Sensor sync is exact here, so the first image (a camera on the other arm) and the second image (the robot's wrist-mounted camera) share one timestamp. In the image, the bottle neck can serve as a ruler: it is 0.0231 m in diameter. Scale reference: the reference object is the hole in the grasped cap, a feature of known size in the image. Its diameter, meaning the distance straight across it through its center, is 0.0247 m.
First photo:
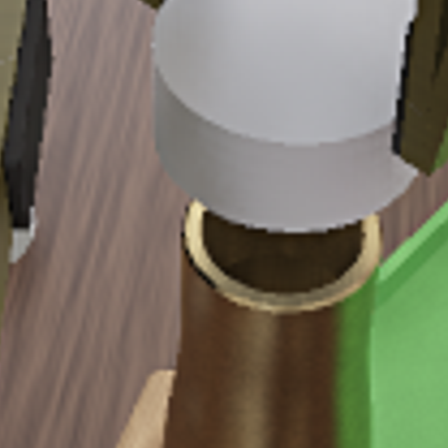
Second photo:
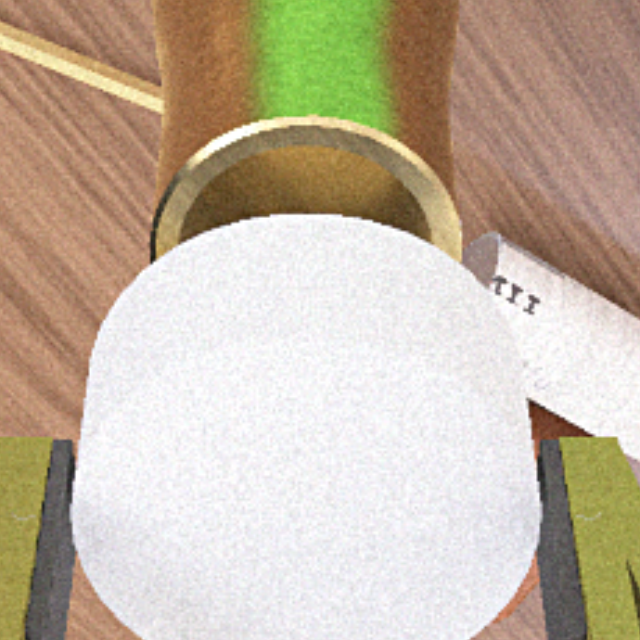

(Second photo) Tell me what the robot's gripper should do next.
It's lined up and straight, so guide it straight on.
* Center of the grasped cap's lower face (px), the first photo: [289, 130]
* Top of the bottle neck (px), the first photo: [282, 229]
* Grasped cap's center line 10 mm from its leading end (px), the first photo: [294, 62]
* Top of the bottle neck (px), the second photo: [305, 258]
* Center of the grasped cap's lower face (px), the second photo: [306, 396]
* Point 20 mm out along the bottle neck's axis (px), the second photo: [305, 429]
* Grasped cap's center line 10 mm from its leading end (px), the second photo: [306, 493]
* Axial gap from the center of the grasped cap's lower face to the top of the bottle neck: 16.4 mm
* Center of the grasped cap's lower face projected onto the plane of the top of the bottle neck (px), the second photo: [306, 259]
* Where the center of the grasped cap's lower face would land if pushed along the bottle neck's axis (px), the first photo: [282, 230]
